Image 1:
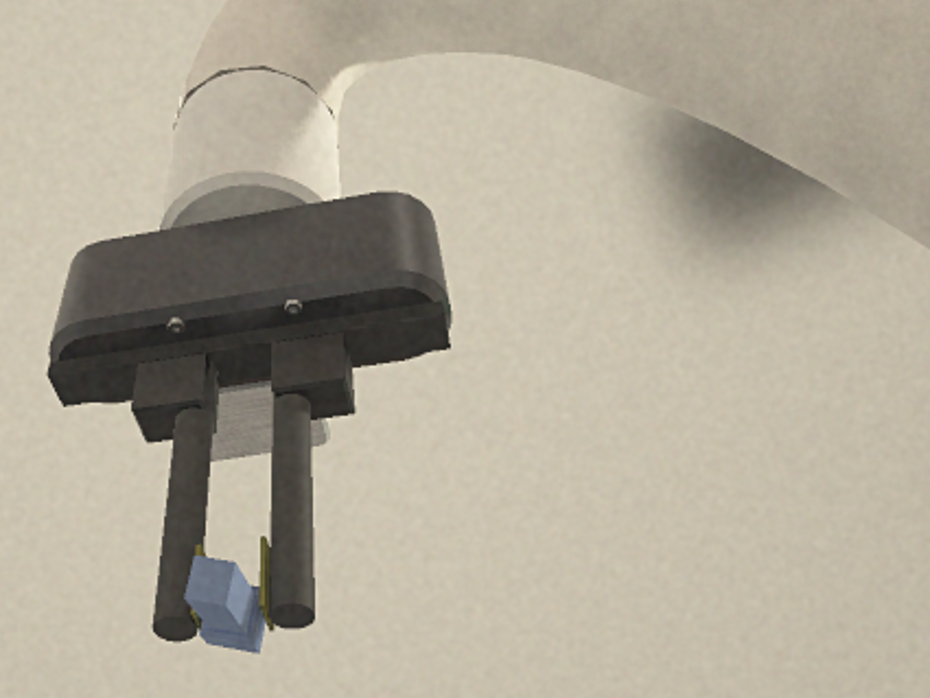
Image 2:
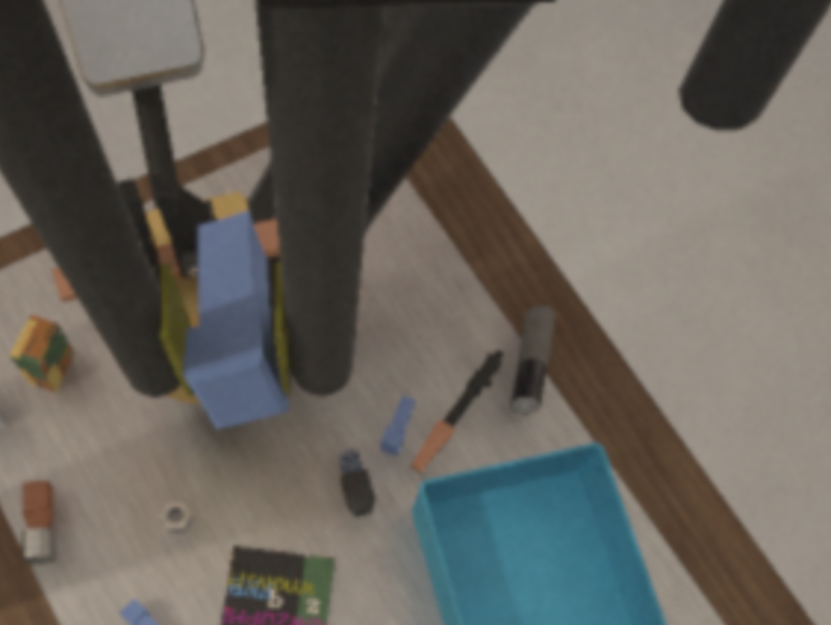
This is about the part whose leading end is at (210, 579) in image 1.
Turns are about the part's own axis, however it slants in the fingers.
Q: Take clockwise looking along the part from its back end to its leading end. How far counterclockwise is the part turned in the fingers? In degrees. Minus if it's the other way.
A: 15

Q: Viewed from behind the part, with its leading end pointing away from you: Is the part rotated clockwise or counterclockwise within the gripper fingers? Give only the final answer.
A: counterclockwise
